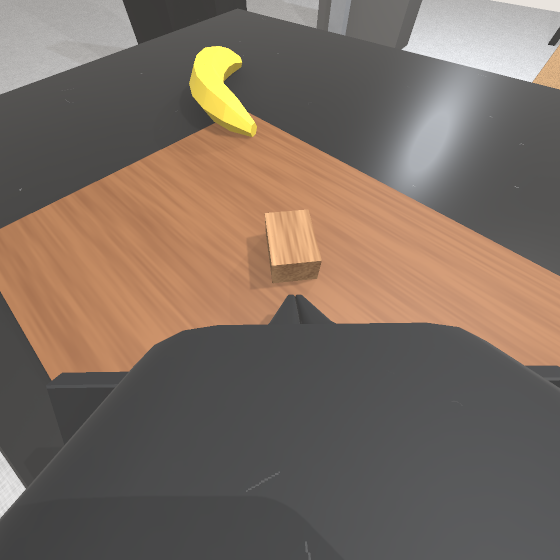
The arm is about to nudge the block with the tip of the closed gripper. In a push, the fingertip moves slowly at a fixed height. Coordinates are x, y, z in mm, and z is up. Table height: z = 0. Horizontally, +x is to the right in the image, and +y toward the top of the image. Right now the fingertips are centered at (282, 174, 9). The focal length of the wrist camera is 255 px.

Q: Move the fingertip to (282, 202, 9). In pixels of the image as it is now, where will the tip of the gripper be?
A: (292, 266)

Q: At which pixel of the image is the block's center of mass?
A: (290, 245)

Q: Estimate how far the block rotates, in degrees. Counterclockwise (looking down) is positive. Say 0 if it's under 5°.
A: 0
